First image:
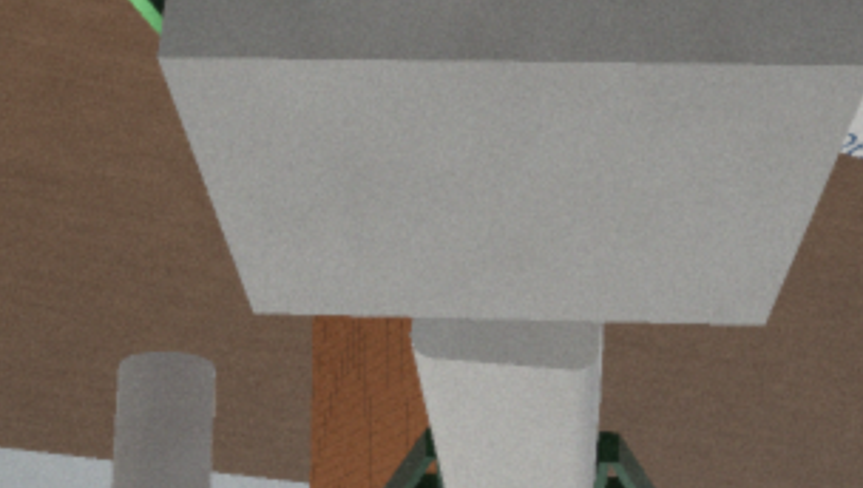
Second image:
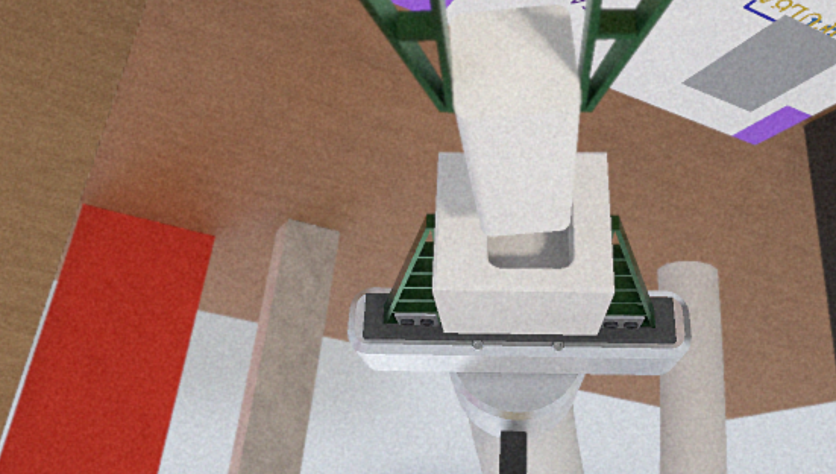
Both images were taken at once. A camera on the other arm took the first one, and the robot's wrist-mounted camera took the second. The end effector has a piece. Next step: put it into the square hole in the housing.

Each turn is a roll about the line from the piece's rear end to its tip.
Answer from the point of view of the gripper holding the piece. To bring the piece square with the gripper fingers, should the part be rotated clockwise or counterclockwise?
clockwise

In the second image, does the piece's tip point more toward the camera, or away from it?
away

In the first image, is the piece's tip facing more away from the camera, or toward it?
toward
